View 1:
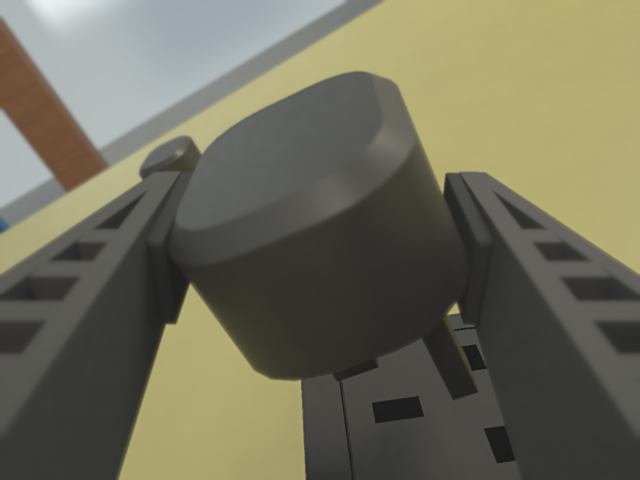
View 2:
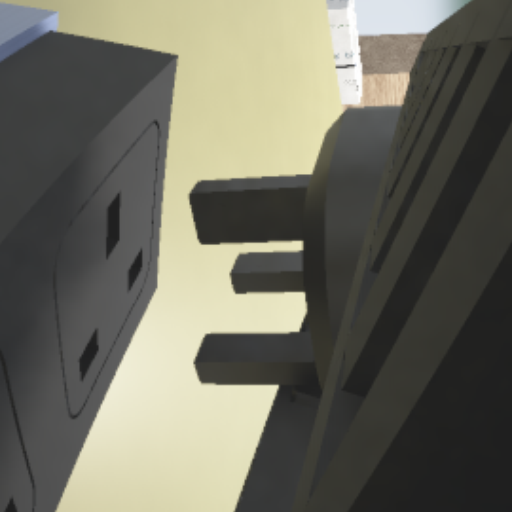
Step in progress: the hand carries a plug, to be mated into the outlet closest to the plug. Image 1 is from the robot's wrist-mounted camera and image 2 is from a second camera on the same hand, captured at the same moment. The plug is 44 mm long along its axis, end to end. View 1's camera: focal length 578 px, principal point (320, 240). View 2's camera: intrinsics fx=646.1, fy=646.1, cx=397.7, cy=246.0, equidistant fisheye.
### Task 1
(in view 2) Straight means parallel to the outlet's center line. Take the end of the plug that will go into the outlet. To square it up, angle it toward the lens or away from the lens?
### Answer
Toward the lens
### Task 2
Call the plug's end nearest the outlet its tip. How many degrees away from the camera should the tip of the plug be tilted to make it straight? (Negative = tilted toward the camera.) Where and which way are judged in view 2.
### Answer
-11.5°
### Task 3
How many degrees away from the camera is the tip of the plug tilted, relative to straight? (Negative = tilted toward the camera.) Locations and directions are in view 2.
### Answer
11.5°
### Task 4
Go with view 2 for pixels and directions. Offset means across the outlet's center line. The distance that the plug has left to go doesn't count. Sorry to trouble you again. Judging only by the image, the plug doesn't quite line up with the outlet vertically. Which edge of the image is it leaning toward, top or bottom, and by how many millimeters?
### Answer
Top, 4.2 mm
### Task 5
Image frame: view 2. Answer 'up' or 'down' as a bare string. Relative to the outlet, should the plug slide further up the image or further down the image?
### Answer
down
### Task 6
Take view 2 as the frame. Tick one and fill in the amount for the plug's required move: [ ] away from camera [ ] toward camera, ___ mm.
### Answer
Away from camera, 5.7 mm
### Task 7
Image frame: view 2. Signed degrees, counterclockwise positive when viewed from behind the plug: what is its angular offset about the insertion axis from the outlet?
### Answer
-3.7
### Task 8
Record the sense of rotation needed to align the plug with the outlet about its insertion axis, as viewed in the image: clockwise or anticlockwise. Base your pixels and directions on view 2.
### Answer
anticlockwise
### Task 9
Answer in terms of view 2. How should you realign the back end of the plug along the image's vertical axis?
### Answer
Tilt it down
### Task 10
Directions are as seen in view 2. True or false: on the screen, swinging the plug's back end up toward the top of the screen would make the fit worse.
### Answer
True
